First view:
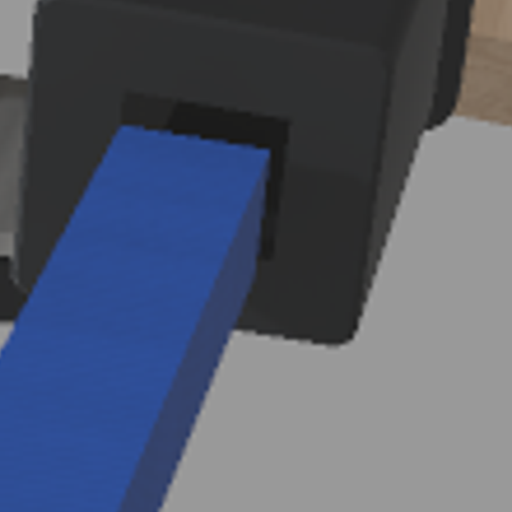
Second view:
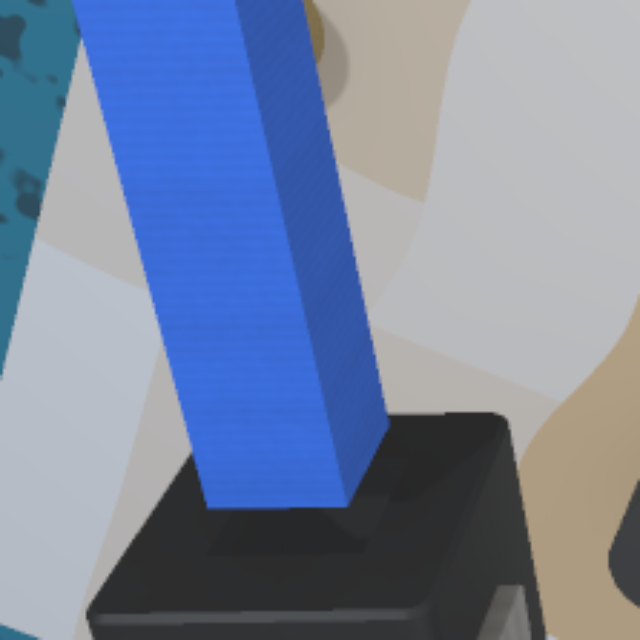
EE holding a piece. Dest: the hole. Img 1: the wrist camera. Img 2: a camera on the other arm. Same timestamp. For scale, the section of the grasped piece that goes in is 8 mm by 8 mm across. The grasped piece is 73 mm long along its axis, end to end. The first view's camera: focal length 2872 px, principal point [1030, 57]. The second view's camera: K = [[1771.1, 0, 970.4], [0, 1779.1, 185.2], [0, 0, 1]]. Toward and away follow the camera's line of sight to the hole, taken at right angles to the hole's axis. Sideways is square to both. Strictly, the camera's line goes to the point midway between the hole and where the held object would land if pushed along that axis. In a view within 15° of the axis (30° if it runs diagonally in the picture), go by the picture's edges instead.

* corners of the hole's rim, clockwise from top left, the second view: [262, 460], [409, 458], [363, 553], [205, 556]
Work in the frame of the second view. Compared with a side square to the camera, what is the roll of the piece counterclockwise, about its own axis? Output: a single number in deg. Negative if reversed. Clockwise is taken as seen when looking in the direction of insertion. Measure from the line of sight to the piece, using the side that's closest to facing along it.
-26
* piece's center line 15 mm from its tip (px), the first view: [124, 341]
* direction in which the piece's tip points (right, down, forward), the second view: [0.02, 0.89, 0.46]
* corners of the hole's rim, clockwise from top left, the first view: [123, 90], [290, 119], [272, 261], [108, 233]
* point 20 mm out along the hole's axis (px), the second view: [238, 208]
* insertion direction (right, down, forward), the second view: [0.03, 0.89, 0.46]
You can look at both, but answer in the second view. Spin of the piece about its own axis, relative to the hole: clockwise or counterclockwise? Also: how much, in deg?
0 degrees
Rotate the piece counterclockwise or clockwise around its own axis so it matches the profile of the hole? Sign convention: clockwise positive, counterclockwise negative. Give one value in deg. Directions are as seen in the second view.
0
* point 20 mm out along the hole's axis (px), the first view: [110, 363]
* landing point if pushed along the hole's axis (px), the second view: [311, 504]
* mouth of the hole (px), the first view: [199, 177]
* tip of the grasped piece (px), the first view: [189, 199]
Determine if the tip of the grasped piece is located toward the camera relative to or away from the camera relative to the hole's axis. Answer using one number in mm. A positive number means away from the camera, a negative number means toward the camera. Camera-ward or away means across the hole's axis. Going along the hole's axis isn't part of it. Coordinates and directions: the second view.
0.1
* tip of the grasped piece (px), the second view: [302, 468]
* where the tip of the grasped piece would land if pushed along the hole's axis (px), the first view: [200, 177]
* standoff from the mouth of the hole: 2.6 mm
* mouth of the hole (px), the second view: [311, 505]
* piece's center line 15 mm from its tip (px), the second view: [250, 245]
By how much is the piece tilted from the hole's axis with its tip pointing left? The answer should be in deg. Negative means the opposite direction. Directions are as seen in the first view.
0
